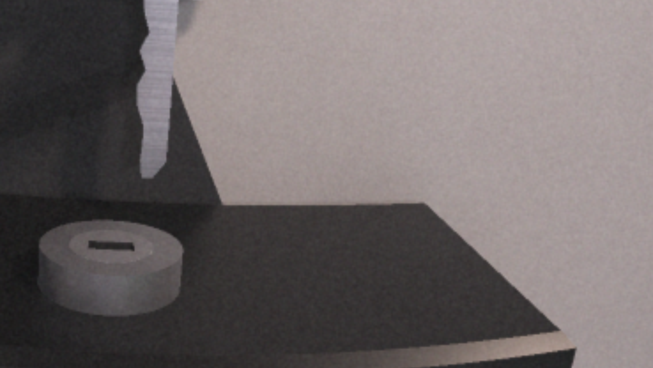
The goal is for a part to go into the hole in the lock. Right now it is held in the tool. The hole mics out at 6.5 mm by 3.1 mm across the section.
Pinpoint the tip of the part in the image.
(146,175)

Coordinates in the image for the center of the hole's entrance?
(111,245)

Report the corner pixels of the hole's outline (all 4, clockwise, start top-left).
(88,240), (133,242), (134,251), (87,248)

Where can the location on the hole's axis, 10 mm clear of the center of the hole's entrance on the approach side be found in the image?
(114,181)

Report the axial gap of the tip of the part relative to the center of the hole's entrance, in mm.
2.9 mm

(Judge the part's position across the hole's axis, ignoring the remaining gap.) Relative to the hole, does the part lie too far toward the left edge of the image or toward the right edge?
It lies too far toward the right edge.

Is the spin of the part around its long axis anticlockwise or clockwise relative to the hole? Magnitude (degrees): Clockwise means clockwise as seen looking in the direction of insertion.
0°

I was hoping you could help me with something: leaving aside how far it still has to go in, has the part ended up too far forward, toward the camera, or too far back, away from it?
back

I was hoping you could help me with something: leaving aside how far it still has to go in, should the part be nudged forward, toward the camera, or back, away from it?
forward
